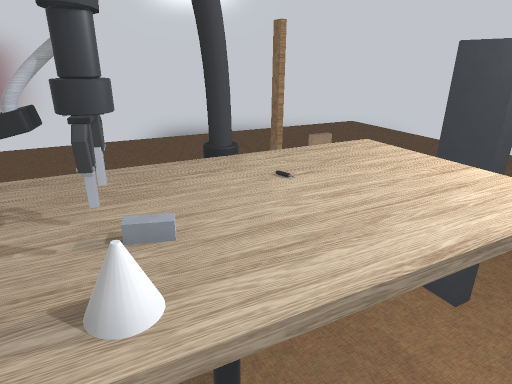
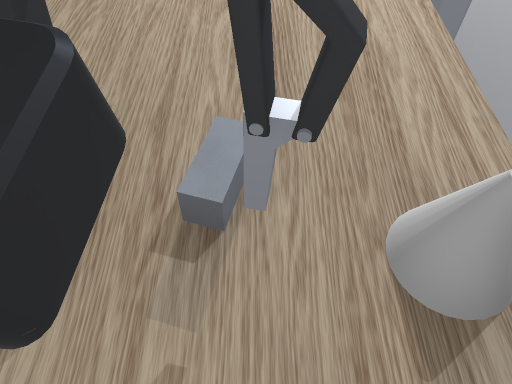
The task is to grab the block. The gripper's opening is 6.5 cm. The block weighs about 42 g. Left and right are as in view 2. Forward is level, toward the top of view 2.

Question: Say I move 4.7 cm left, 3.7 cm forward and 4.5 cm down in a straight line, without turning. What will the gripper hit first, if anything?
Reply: The block
